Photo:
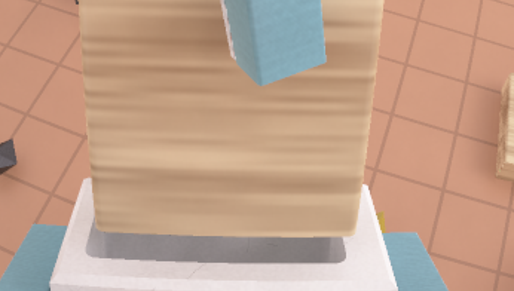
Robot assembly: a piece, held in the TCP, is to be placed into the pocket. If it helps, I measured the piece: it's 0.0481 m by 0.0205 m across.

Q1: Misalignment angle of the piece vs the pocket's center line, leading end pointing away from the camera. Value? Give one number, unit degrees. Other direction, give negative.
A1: 0
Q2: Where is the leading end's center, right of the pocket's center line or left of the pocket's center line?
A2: Right
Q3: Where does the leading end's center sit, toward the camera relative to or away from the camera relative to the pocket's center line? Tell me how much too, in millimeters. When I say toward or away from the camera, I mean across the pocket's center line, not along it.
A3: Toward, 0.2 mm
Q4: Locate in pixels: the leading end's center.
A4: (226, 204)
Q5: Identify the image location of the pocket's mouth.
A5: (216, 227)
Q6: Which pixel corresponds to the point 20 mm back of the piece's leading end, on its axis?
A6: (228, 114)
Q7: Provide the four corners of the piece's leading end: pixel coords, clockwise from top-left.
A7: (111, 172), (342, 177), (357, 237), (94, 232)
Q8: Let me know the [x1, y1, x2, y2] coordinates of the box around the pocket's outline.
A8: [82, 192, 348, 263]
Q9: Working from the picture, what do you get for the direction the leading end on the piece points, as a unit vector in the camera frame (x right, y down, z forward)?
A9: [-0.04, 0.93, 0.36]
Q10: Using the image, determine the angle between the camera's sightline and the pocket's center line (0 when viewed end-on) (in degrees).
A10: 53°
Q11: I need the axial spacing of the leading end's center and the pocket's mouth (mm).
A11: 5.7 mm
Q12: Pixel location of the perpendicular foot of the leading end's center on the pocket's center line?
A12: (216, 204)
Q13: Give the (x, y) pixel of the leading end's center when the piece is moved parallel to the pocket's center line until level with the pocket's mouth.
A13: (225, 228)
